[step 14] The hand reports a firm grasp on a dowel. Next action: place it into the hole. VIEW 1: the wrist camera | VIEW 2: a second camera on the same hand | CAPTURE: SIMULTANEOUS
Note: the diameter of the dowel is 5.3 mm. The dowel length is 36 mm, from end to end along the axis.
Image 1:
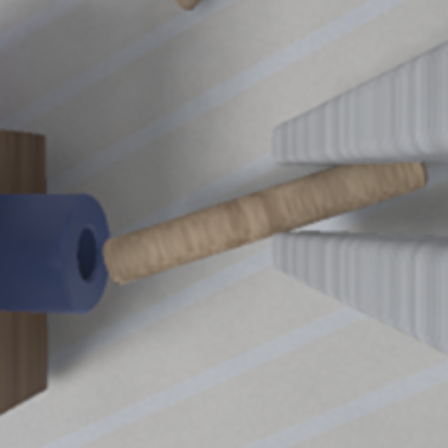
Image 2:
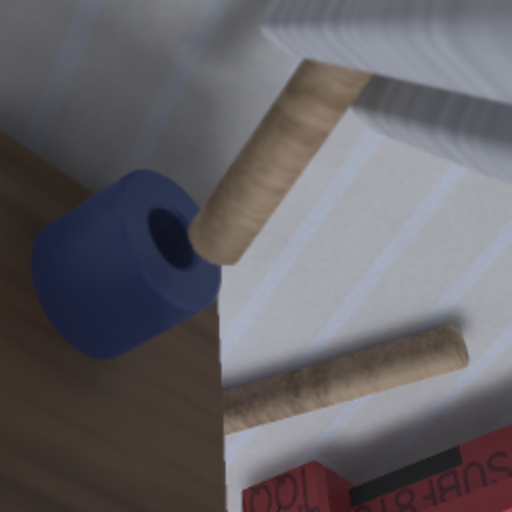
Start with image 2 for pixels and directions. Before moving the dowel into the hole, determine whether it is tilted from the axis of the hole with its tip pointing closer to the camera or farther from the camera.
Farther

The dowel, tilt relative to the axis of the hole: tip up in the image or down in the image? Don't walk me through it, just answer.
Down

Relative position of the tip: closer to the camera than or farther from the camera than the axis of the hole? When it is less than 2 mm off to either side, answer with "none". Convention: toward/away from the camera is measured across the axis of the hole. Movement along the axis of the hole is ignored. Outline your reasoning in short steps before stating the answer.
Image 2: tip at [211, 247], hole at [173, 236]
Image 1: tip at [109, 263], hole at [89, 253]
Let g be the gap along the axis, d the offset away from image 2's camera, and s the offset downward in image 2
s ≈ 2.5 mm
In image 2 it looks 2.4 mm out along the axis: 0.85 g + 0.53 d - 0.01 s = 2.4
In image 1 it looks 1.1 mm across the axis (down is positive): 0.62 d + 0.79 s = 1.1
Solving: g = 3.7 mm, d = -1.4 mm
Final answer: none

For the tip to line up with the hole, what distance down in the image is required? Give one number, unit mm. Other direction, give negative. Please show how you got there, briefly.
Tip at [211, 247], hole at [173, 236]
Gap along the axis ≈ 3.7 mm
Pushed straight in, it lands at [180, 265]
Its miss has a component of 28.4 px down in the image
Scale that way ≈ 11.13 px/mm
Offset = 28.4 / 11.13 = 2.6 mm
Final answer: -2.6
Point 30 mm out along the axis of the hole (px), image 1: [346, 259]
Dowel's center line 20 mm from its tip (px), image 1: [278, 209]
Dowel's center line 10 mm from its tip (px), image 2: [268, 165]
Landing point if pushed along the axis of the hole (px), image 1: [79, 263]
